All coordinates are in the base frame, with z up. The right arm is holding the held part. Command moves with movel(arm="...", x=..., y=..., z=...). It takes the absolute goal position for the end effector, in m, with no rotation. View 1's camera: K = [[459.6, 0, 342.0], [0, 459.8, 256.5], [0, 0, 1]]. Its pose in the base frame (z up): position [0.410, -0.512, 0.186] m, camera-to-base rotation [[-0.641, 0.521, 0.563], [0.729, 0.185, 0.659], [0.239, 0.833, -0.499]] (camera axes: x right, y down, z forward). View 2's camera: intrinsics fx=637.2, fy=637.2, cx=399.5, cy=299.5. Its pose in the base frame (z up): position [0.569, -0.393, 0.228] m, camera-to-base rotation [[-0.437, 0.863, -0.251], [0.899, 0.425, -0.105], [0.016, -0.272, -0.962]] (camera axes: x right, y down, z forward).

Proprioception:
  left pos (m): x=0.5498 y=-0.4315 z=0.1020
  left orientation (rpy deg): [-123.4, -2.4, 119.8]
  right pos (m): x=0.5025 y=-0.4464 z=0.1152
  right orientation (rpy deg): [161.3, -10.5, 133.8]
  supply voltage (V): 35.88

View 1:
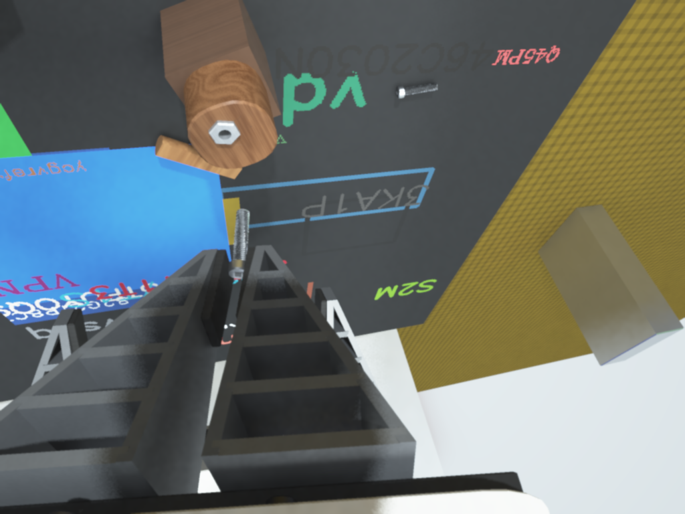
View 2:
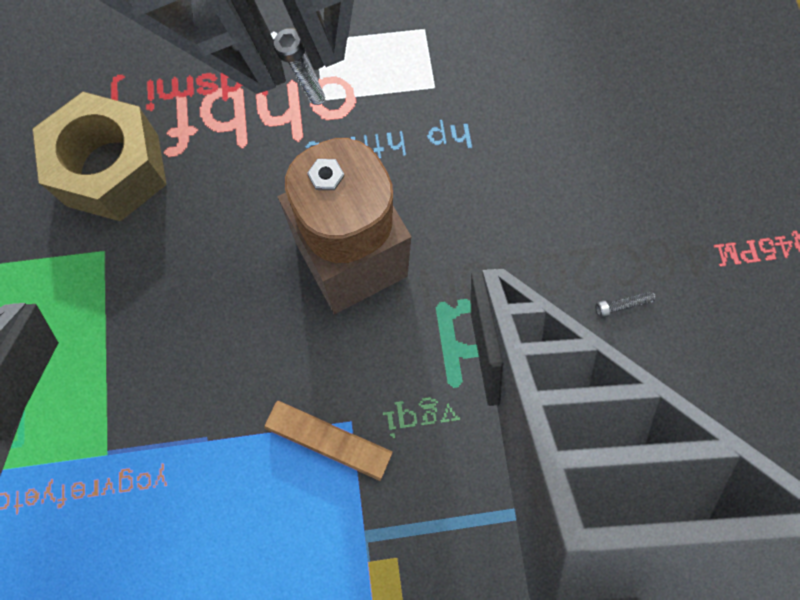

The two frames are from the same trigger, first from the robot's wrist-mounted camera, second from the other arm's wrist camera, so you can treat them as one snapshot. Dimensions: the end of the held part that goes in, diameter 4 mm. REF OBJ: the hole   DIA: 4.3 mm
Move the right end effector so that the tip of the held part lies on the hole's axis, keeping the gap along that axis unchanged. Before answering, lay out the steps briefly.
Now at x=0.5025 y=-0.4464 z=0.1152
Move by x=0.0019 y=-0.0008 z=0.0000
x: 0.5025 + 0.0019 = 0.5044
y: -0.4464 - 0.0008 = -0.4472
z: 0.1152 + 0.0000 = 0.1152
So: movel(arm="right", x=0.5044, y=-0.4472, z=0.1152)
